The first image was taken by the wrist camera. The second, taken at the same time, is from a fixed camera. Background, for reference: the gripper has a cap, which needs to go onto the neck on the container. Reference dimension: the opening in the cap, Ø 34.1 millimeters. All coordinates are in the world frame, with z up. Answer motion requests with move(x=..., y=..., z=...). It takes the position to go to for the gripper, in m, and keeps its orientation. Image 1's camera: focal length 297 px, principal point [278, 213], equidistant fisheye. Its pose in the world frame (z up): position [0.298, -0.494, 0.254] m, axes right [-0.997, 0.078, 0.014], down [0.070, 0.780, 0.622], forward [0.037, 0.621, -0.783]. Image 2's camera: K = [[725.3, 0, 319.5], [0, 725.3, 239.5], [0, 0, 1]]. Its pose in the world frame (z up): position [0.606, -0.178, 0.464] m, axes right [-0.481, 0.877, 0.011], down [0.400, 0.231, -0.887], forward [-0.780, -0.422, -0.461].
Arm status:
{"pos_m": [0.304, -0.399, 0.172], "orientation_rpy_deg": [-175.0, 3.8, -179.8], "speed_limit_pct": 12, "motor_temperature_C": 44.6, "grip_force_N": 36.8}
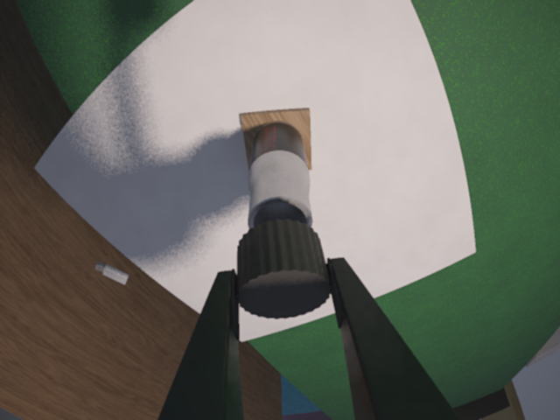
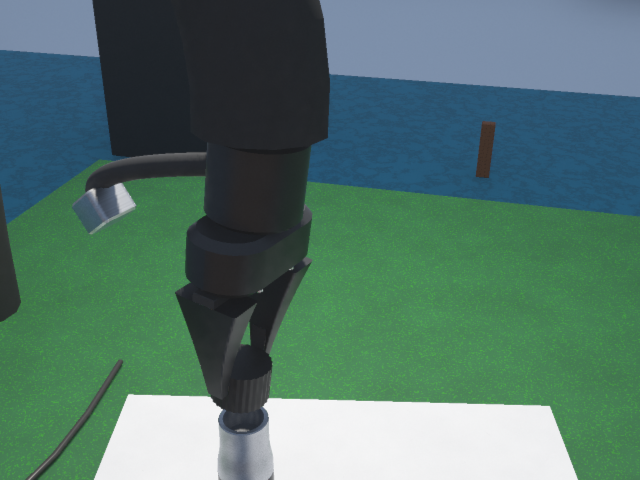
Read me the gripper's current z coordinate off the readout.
0.172 m
